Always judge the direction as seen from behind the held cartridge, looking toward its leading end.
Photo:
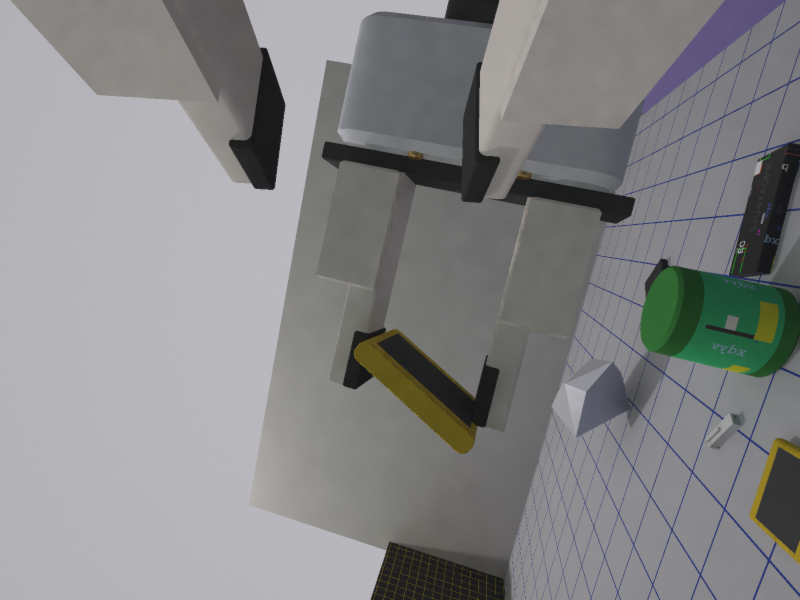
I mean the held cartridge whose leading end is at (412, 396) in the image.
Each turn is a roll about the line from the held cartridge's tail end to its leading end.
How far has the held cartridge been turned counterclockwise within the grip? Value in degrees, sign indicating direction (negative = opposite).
27

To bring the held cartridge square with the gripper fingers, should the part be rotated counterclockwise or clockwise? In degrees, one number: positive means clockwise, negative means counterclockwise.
27
